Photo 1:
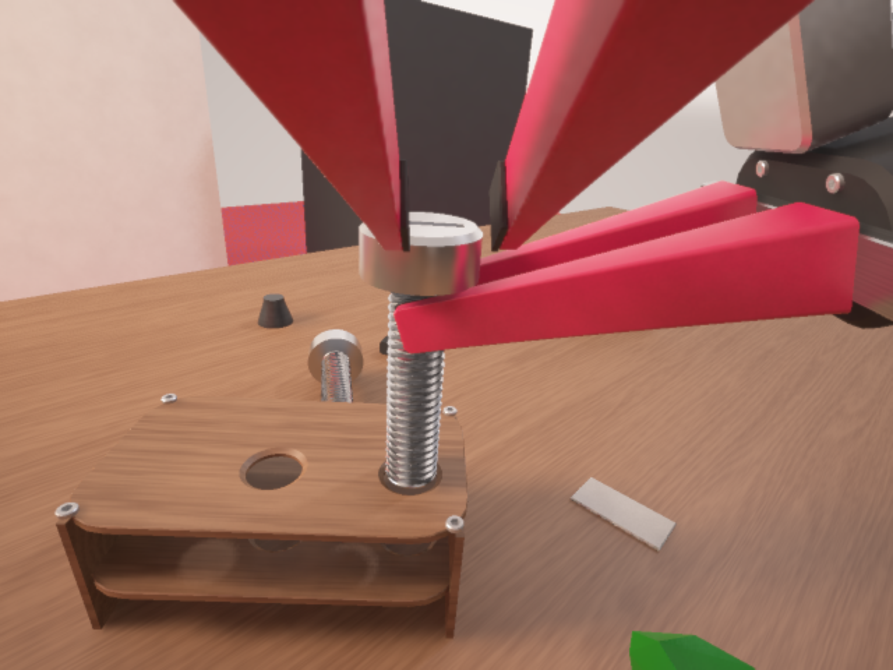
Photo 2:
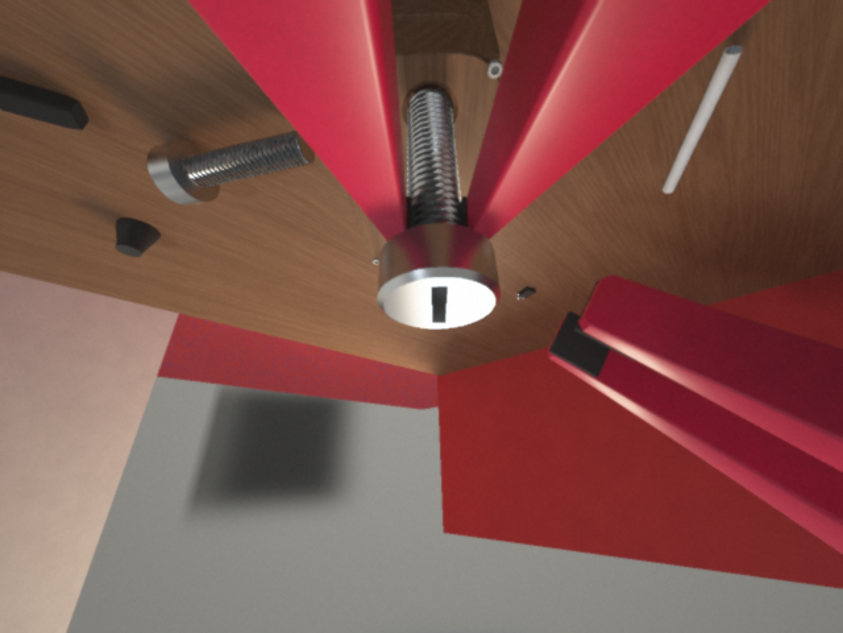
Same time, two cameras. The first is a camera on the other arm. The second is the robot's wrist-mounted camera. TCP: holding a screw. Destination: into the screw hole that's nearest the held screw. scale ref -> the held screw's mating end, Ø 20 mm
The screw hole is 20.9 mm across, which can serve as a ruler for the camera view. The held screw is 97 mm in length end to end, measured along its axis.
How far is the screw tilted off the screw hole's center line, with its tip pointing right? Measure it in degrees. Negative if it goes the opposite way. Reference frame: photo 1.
0
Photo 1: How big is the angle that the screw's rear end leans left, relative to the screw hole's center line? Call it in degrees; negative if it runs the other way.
0
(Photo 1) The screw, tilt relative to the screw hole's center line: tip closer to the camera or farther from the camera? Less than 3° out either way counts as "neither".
neither
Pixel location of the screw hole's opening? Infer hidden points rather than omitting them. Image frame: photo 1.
(410,473)
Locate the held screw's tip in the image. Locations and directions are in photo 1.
(411,472)
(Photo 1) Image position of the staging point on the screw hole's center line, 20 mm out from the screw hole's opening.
(412,430)
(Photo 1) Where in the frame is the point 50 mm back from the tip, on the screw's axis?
(416,358)
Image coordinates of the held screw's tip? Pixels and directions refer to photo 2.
(429,110)
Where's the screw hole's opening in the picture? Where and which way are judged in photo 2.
(430,111)
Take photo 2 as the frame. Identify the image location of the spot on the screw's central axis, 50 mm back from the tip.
(433,194)
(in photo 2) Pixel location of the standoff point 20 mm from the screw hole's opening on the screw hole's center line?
(431,141)
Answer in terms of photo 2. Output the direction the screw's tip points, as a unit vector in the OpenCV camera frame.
[-0.03, -0.90, 0.44]
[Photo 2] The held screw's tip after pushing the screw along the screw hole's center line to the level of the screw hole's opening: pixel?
(429,110)
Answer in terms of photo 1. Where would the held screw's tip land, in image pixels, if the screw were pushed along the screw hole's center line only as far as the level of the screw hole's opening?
(411,472)
